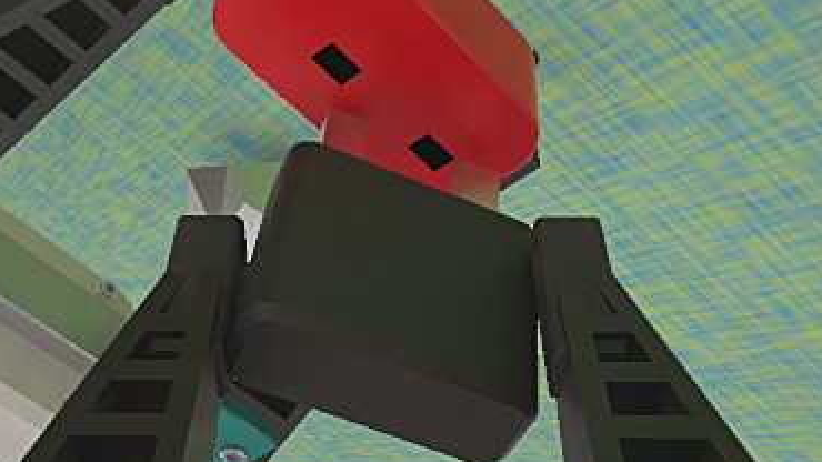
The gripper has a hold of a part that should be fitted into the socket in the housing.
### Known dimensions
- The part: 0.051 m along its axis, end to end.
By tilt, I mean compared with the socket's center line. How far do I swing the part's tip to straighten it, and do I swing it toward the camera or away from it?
4°, toward the camera
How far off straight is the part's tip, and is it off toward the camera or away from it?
4°, away from the camera
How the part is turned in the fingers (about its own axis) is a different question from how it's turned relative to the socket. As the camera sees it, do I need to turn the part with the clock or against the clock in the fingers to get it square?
against
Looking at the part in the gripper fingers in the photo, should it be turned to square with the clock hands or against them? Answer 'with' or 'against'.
against
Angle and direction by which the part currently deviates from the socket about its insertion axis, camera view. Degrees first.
26° counterclockwise
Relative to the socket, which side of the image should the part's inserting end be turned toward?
Left
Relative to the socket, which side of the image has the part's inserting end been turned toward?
Right
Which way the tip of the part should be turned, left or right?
It should be turned to the left.
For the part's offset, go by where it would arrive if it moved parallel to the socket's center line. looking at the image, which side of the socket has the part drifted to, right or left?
right
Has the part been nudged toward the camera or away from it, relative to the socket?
Away from it
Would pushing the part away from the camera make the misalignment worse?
Yes
